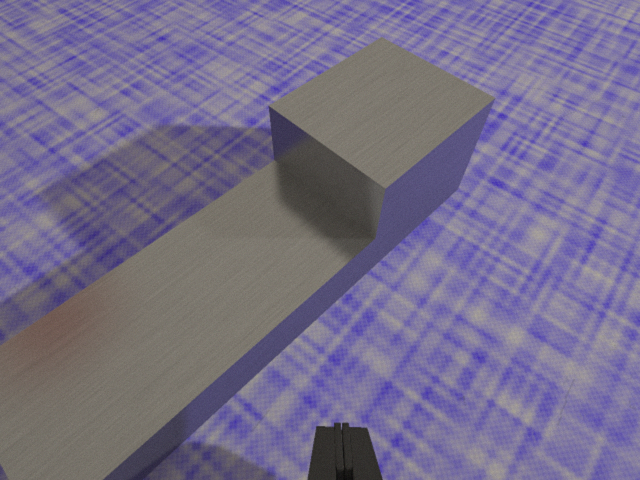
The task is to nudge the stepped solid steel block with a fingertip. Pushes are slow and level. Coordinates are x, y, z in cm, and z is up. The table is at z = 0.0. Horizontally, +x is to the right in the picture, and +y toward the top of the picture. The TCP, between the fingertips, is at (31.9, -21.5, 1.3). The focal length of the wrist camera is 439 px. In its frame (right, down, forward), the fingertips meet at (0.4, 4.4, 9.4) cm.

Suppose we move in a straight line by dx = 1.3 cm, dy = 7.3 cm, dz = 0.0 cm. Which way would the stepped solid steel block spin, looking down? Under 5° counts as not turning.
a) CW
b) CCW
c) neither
b

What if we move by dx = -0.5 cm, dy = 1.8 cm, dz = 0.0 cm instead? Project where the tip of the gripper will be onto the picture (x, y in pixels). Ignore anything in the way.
(319, 366)

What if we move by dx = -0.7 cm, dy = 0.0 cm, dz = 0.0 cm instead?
(306, 446)
